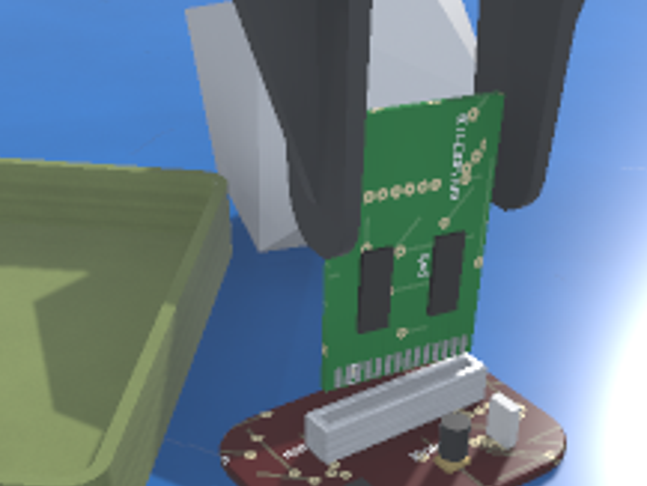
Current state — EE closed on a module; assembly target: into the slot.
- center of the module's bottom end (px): (398, 369)
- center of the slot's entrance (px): (399, 388)
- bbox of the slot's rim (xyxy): [319, 357, 474, 421]
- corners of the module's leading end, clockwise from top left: (320, 388), (465, 348), (470, 352), (325, 392)
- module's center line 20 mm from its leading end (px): (407, 261)
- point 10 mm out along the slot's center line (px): (402, 337)
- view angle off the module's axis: 60°
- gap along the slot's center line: 1.3 mm
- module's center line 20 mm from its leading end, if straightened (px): (403, 263)
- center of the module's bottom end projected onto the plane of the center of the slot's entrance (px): (397, 376)
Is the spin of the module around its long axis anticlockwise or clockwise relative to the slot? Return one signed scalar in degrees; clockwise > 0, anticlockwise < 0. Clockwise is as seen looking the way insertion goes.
4
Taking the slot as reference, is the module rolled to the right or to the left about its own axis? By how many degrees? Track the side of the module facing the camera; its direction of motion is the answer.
left, 4°
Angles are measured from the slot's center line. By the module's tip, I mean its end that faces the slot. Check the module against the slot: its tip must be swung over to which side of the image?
Right
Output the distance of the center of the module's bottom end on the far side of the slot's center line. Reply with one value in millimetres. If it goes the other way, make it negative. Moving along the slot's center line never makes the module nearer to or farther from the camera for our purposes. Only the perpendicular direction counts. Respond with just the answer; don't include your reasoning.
3.7
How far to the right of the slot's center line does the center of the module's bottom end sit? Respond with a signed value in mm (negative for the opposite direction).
-0.4
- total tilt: 3°
